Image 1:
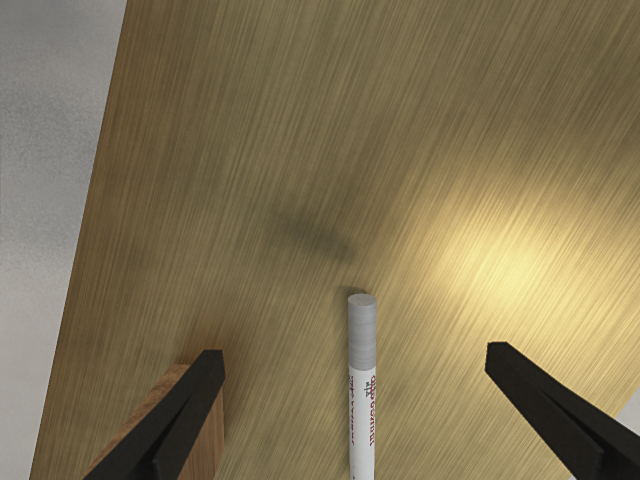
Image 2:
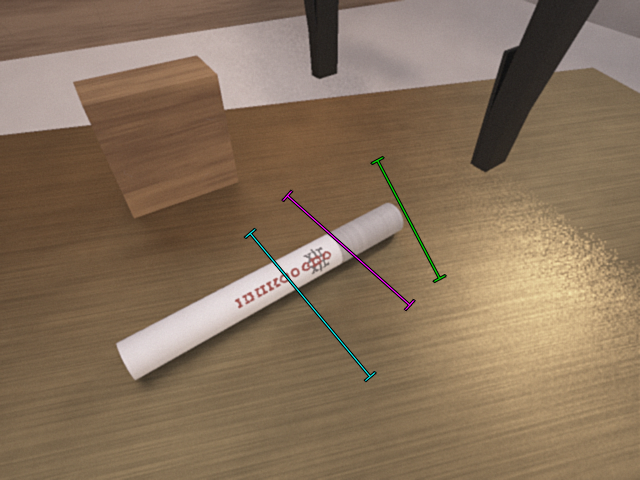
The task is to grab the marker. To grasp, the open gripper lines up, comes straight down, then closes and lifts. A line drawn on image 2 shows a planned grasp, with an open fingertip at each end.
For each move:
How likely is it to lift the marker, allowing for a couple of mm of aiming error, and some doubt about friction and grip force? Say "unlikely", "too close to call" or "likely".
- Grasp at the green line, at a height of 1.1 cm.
unlikely
